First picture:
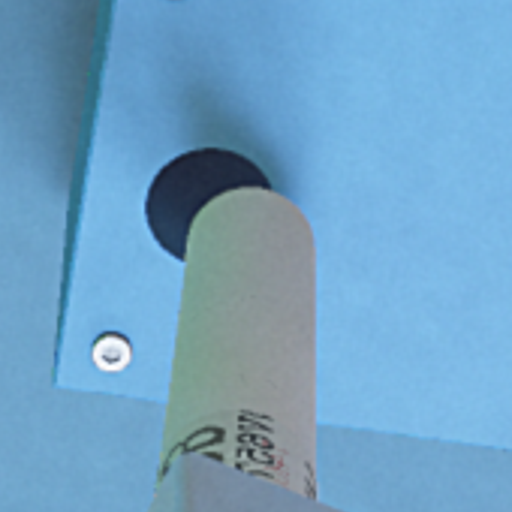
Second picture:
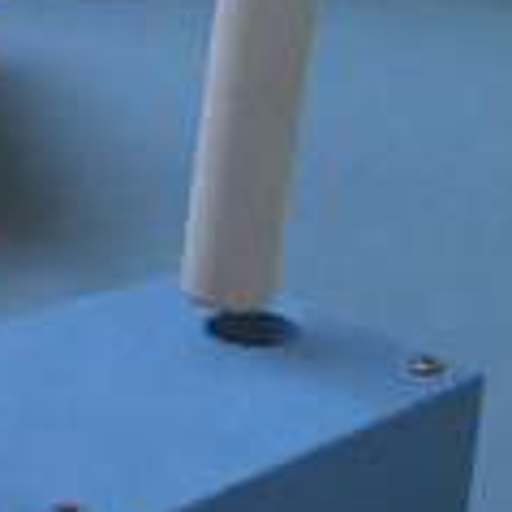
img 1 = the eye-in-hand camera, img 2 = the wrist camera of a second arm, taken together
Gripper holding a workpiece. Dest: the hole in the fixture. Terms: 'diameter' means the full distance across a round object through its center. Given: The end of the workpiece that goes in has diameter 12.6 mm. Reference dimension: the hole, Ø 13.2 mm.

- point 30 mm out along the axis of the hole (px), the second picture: (267, 108)
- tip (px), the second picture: (227, 298)
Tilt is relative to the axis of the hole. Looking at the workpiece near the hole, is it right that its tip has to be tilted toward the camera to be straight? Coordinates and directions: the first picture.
Yes
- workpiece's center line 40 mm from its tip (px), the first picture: (240, 428)
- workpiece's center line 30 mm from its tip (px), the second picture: (257, 73)
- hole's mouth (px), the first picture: (210, 208)
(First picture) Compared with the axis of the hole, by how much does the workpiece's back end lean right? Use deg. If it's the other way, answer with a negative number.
-3
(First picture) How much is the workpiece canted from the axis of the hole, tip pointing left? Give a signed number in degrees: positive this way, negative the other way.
-3
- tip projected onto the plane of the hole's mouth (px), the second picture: (225, 333)
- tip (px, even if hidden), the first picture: (251, 243)
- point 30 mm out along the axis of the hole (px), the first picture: (217, 346)
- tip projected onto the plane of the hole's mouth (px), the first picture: (249, 223)
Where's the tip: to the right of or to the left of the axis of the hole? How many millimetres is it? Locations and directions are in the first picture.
right, 4 mm
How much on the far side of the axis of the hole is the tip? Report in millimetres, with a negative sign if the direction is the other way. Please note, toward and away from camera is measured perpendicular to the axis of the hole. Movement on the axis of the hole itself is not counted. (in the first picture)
2
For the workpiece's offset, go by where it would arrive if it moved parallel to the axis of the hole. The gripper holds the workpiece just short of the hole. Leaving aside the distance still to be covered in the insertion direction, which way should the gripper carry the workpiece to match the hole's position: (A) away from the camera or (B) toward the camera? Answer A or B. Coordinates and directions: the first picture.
B
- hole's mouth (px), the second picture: (252, 328)
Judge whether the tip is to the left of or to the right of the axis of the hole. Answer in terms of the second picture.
left
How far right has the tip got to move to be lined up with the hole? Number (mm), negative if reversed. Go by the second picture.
4
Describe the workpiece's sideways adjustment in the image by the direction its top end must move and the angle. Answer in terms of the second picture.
Left, 4°
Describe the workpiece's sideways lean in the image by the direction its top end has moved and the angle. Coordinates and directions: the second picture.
Right, 4°
